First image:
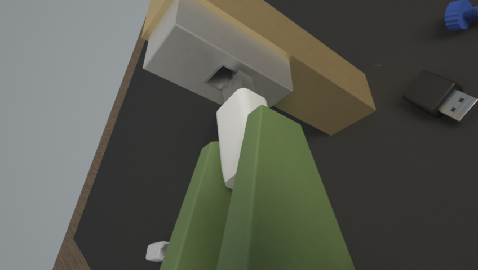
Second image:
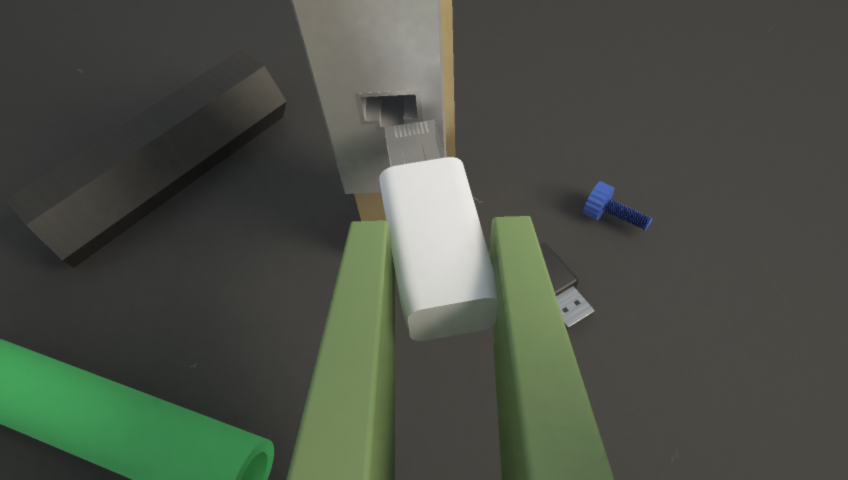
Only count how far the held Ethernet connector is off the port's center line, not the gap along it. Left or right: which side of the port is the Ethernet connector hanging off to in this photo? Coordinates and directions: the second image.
right

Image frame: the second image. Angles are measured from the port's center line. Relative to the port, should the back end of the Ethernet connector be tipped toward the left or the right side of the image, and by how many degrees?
Toward the left side, 10 degrees

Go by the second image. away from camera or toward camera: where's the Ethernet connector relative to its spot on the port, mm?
away from camera, 4.4 mm

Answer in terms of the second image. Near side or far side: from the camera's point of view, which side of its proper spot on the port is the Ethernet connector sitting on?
Far side

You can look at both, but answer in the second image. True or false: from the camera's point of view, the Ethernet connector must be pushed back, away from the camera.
False
